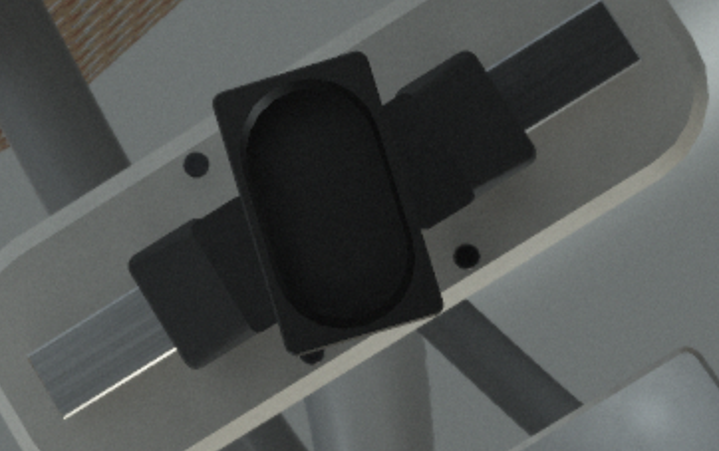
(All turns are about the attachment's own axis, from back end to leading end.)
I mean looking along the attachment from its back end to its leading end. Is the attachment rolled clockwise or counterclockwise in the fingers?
Counterclockwise
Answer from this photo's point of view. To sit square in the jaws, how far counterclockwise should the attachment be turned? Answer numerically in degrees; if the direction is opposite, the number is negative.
15
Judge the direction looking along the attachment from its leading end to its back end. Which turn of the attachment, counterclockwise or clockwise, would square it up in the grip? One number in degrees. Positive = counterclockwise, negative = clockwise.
15
